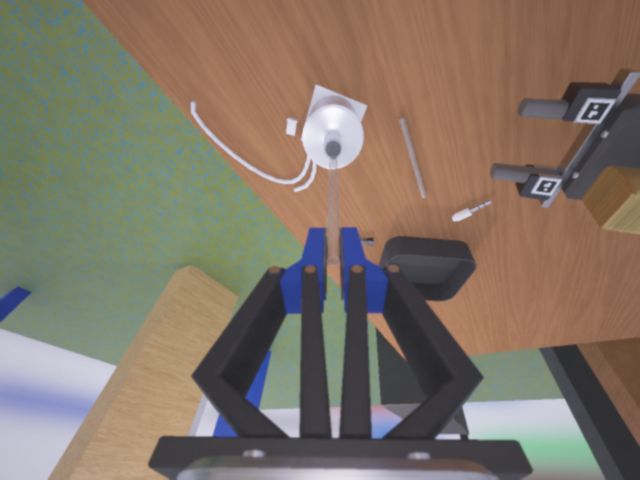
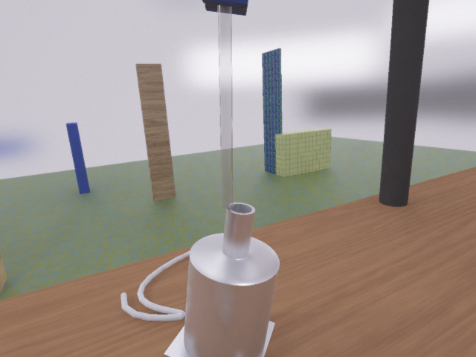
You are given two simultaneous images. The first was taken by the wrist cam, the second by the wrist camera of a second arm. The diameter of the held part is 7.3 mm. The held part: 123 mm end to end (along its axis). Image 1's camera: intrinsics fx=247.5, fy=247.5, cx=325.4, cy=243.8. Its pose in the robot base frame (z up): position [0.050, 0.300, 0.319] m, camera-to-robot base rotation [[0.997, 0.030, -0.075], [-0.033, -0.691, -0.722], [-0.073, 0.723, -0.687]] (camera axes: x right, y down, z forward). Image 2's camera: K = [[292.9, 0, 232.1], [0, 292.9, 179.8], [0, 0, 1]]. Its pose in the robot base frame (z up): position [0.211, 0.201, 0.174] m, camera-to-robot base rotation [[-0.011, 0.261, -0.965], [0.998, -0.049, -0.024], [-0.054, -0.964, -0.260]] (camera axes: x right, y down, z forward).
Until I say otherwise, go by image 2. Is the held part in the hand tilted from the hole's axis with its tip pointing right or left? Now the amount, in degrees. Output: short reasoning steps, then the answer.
Tip at [227, 206]
50 mm back along its center line: [226, 125]
If it were straight, that would be at [236, 126]
The difference has a component of 10.0 px left
At about 1.74 px/mm, that's 10.0 / 1.74 = 5.7 mm
Its back end leans asin(5.7 / 50) = 7° that way, so its tip points right
Answer: right, 7°
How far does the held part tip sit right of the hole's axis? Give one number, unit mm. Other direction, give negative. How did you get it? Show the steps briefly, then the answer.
Tip at [227, 206], hole at [240, 208]
Gap along the axis ≈ 0.6 mm
Pushed straight in, it lands at [227, 206]
Its miss has a component of 13.8 px left
Scale that way ≈ 1.59 px/mm
Offset = 13.8 / 1.59 = 8.7 mm
Answer: -8.7
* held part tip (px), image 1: [333, 159]
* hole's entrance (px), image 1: [333, 149]
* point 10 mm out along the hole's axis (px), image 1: [333, 152]
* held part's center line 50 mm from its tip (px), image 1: [333, 188]
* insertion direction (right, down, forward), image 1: [0.02, -0.60, 0.80]
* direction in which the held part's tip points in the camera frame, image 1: [0.02, -0.69, 0.72]
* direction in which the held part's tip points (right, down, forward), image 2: [0.01, 0.95, 0.31]
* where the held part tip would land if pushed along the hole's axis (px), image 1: [333, 159]
